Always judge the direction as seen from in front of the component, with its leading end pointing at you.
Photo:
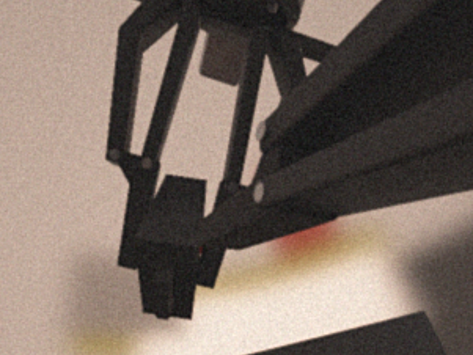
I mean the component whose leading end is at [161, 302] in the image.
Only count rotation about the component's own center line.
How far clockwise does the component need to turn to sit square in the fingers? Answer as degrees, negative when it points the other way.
10
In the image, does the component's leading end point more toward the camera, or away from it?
Toward
